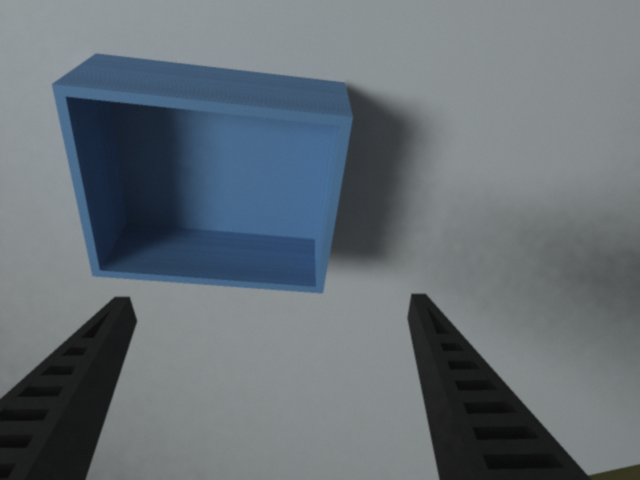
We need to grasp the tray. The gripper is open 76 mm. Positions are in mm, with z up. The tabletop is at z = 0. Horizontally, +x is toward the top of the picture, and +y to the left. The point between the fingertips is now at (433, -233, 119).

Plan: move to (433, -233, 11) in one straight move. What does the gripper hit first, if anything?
Nothing

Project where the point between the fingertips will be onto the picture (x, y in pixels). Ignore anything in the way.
(286, 145)

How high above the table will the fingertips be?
11 mm

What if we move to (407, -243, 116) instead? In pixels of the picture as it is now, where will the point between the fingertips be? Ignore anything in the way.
(309, 360)

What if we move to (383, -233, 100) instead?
(283, 368)

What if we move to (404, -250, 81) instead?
(325, 291)
